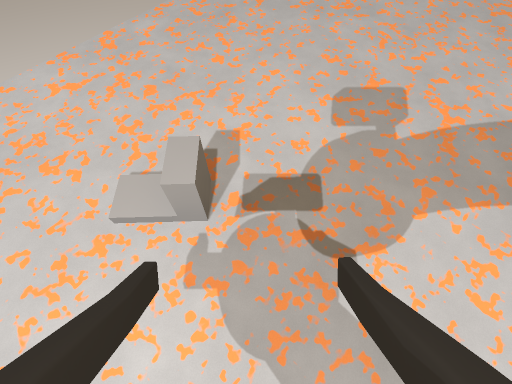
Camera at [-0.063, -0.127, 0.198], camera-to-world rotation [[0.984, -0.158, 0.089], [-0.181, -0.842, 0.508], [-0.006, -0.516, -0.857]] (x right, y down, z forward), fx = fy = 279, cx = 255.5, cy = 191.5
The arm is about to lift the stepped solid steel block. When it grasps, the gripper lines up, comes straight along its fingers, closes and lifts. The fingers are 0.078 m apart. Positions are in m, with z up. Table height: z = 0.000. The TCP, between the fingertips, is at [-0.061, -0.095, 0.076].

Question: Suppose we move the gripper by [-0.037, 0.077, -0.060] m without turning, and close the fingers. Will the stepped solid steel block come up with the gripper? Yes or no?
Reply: Yes

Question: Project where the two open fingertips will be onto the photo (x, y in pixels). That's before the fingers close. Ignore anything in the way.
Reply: [131, 203] and [236, 200]
